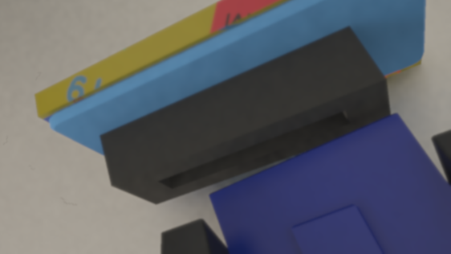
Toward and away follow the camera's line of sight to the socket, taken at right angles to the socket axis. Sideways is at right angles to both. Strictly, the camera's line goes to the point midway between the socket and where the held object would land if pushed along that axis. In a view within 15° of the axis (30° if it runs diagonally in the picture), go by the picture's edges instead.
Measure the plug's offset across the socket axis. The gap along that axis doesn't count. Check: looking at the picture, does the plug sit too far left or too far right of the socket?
Too far right
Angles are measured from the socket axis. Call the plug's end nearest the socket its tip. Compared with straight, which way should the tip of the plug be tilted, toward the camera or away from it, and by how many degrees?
Toward the camera, 4.0°
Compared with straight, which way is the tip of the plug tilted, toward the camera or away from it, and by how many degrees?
Away from the camera, 4.0°
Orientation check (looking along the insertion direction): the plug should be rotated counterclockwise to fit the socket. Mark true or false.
False
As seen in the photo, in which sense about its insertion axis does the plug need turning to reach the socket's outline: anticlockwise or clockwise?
clockwise
